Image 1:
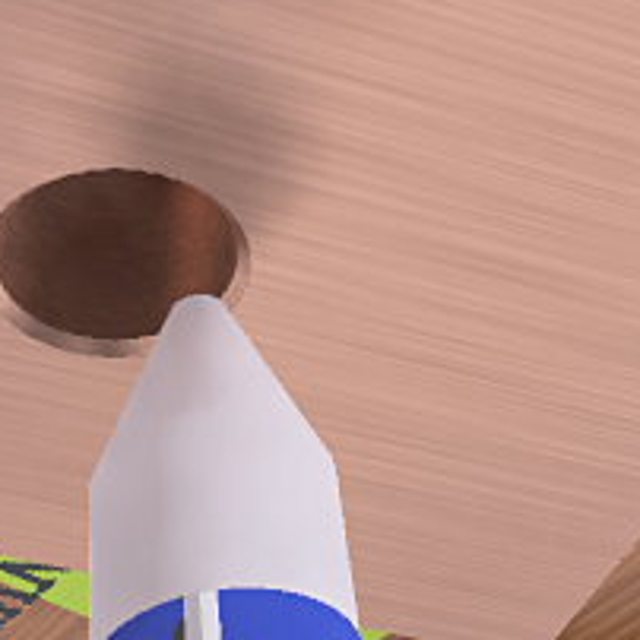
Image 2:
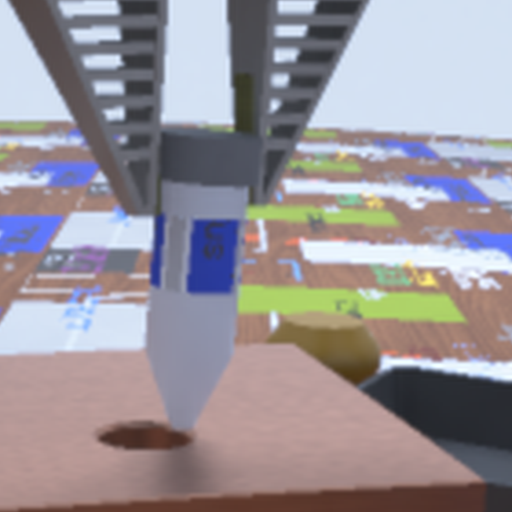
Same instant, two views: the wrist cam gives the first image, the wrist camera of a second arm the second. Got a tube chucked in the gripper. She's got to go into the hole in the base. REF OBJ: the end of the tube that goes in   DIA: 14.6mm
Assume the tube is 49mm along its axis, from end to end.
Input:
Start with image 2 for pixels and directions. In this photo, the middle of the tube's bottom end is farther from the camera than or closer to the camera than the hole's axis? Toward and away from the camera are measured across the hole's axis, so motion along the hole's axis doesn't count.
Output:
farther
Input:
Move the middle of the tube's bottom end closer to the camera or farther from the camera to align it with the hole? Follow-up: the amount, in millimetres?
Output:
1 mm closer
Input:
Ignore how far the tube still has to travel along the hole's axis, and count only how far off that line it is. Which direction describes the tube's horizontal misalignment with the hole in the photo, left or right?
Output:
Right
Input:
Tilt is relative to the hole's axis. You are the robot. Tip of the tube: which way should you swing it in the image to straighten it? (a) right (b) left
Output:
a
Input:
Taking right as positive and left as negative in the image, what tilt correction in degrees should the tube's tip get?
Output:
3°
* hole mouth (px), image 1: [115, 267]
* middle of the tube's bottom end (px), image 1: [198, 313]
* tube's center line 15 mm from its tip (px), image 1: [215, 517]
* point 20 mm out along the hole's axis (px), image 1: [106, 540]
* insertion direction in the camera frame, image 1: [-0.05, -0.57, 0.82]
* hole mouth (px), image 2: [145, 435]
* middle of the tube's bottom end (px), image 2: [181, 427]
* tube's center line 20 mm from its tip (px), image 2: [192, 310]
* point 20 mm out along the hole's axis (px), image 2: [147, 317]
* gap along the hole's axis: 1 mm
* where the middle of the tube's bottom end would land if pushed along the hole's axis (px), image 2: [181, 435]
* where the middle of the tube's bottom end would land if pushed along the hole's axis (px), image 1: [197, 298]
